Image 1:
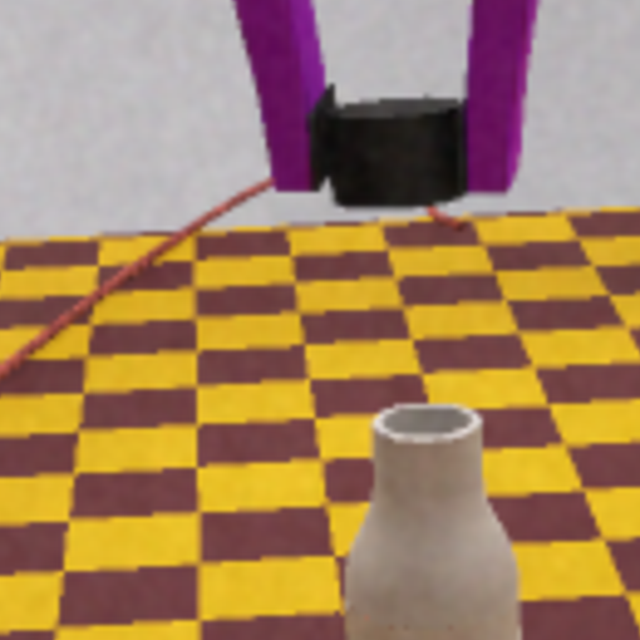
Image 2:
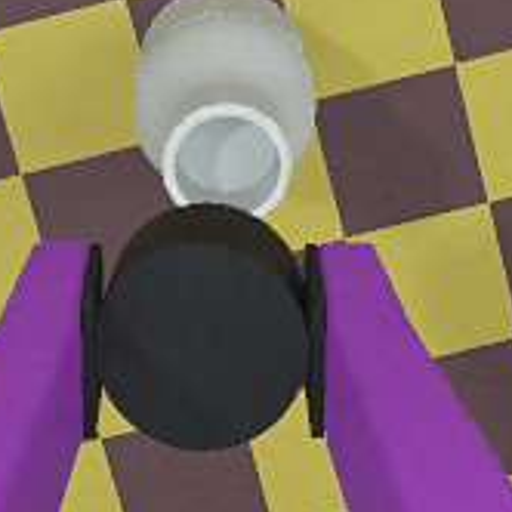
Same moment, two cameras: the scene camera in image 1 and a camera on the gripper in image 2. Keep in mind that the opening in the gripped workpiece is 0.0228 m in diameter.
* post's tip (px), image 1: [426, 420]
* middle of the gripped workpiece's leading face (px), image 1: [400, 197]
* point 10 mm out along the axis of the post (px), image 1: [425, 372]
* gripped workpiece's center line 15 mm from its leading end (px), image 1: [395, 118]
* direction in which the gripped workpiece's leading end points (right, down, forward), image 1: [0.07, 0.97, 0.22]
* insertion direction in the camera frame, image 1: [0.04, 0.95, 0.31]
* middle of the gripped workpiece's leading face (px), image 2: [207, 297]
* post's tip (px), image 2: [226, 166]
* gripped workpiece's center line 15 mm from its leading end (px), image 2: [201, 340]
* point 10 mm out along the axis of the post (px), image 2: [228, 188]
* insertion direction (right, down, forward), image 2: [0.00, -0.17, 0.99]
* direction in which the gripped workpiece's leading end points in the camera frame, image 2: [0.05, -0.09, 1.00]
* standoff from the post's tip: 45 mm
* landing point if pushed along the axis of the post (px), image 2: [206, 178]
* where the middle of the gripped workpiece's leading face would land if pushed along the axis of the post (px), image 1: [407, 423]

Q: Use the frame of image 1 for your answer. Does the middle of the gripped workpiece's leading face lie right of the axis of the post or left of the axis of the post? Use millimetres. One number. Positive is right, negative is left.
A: -4

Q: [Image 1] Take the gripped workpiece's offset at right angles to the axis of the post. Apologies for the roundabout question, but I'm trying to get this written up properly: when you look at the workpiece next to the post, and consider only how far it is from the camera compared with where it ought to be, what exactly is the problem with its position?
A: It's too close to the camera

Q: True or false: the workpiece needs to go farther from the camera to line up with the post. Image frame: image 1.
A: True

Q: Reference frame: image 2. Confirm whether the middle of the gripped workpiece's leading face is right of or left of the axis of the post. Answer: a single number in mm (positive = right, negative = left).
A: -3

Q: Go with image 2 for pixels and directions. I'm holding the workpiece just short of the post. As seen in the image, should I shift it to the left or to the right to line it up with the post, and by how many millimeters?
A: To the right, 3 mm
